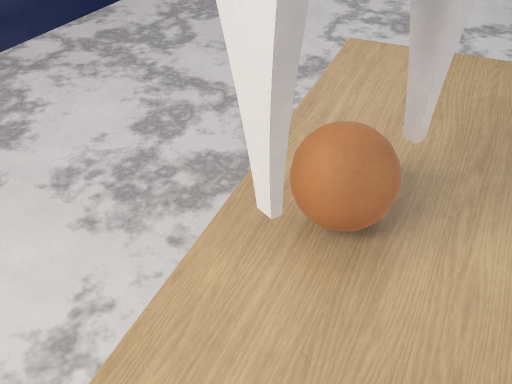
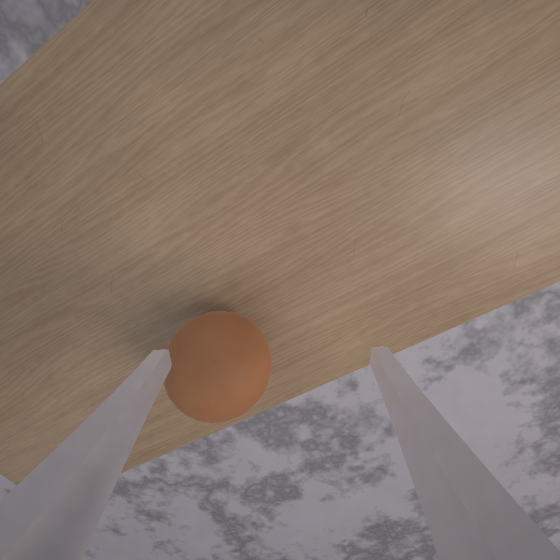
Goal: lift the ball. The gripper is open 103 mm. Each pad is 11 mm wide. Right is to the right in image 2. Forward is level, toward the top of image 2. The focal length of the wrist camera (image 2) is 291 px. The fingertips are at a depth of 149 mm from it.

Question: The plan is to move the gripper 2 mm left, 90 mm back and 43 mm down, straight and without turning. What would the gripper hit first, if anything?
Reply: The ball
